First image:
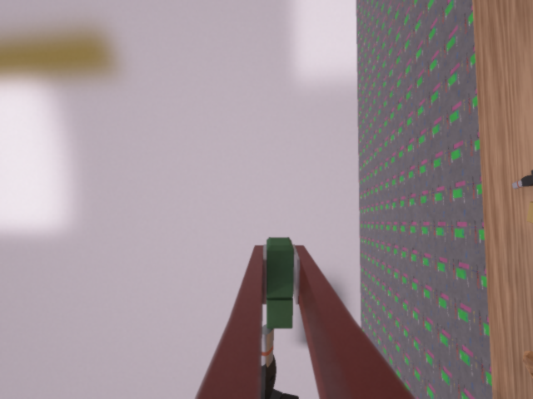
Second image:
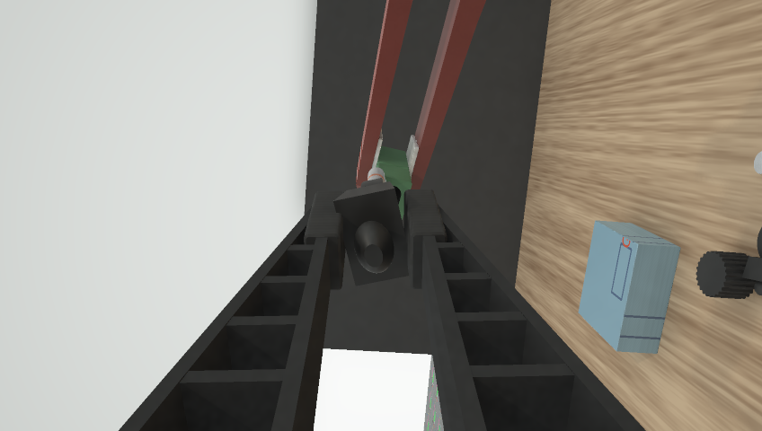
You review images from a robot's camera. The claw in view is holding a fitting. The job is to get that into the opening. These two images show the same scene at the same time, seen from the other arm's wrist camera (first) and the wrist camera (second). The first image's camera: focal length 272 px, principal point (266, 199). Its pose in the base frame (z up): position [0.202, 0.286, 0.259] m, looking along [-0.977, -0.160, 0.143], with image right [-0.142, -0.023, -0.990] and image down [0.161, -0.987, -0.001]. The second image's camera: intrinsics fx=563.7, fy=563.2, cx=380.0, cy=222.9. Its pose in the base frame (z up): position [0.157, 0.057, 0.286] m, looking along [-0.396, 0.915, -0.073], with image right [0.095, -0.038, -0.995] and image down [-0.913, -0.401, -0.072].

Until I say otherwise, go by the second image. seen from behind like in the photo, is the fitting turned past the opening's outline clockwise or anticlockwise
anticlockwise

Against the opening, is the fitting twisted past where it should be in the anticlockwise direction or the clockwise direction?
anticlockwise

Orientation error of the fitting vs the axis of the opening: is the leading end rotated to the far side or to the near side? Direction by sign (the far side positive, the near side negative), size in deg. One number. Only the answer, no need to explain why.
3

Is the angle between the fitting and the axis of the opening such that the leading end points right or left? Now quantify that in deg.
Right, 1°

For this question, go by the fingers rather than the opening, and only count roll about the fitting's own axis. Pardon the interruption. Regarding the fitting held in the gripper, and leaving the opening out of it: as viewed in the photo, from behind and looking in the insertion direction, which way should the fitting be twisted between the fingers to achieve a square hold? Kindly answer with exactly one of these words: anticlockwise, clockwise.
clockwise

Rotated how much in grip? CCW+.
+12°

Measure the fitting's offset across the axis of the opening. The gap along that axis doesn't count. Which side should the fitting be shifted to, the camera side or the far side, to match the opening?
The far side, 6.9 mm.

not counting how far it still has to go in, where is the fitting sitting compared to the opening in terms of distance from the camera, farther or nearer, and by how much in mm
nearer, 6.9 mm

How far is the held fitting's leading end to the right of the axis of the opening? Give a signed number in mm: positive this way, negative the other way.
-3.4

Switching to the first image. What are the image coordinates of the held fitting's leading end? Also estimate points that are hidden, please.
(266, 329)

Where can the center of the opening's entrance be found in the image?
(278, 318)

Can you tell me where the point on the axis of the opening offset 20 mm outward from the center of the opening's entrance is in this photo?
(278, 360)

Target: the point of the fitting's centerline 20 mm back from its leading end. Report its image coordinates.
(264, 373)

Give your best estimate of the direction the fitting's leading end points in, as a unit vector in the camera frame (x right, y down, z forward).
[0.04, -0.99, -0.12]

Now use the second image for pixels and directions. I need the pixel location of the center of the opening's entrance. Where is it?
(390, 199)

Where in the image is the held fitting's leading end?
(377, 179)

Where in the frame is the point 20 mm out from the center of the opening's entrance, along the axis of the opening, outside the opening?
(392, 225)

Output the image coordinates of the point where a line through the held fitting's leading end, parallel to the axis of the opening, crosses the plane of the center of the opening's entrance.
(377, 178)

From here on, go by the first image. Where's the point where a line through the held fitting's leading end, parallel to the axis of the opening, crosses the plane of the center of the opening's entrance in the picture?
(266, 326)

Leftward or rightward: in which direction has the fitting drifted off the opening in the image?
Leftward

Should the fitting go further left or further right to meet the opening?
right
